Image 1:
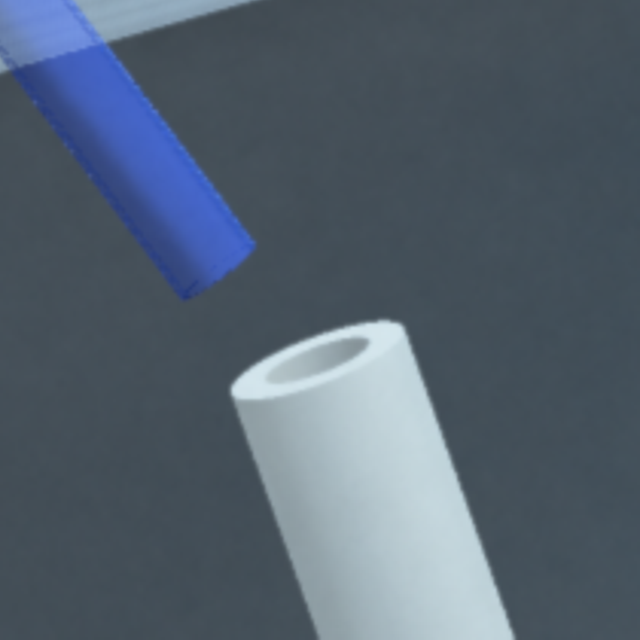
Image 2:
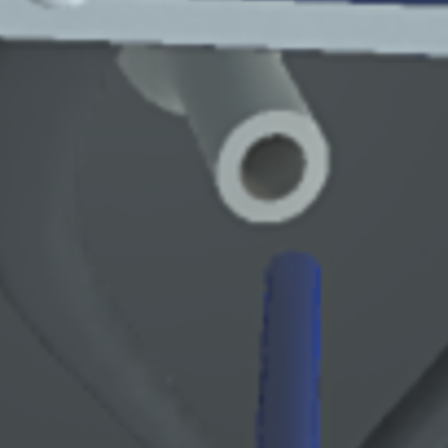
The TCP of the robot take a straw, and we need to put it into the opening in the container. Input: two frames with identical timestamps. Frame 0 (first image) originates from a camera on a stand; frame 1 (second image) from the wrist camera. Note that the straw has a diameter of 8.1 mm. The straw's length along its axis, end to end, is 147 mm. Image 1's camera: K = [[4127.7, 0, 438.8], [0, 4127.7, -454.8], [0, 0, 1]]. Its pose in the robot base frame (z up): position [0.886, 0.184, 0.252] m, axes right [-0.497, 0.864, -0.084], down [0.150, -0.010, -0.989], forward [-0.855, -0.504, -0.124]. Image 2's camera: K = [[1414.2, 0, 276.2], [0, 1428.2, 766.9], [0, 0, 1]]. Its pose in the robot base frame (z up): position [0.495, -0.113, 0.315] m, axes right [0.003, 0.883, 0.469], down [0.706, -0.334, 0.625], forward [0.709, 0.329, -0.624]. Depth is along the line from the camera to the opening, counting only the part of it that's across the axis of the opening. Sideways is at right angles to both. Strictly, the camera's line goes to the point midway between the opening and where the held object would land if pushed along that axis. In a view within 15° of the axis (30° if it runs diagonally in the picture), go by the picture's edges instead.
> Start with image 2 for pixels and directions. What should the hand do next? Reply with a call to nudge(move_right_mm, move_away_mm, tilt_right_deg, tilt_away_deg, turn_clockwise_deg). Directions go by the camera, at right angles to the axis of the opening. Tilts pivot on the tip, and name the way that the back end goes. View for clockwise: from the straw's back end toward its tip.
nudge(4.0, -8.7, 17, 0, 0)
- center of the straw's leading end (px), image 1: (218, 271)
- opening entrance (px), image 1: (317, 360)
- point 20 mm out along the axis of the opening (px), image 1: (244, 156)
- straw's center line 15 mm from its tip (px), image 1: (117, 137)
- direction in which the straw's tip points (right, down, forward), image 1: [0.59, 0.80, 0.03]
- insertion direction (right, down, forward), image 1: [0.33, 0.94, 0.07]
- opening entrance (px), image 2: (272, 168)
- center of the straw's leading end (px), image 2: (293, 274)
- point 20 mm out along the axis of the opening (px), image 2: (308, 239)
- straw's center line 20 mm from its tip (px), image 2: (289, 369)
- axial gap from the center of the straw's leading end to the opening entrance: 13 mm
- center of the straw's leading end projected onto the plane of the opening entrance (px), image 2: (272, 230)
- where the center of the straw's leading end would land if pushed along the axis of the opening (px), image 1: (265, 402)

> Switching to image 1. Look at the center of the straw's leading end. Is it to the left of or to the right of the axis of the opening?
left

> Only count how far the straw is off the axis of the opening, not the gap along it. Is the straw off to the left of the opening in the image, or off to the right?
It's off to the left.

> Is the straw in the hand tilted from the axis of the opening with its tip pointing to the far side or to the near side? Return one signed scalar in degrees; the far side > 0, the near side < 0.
-4.0
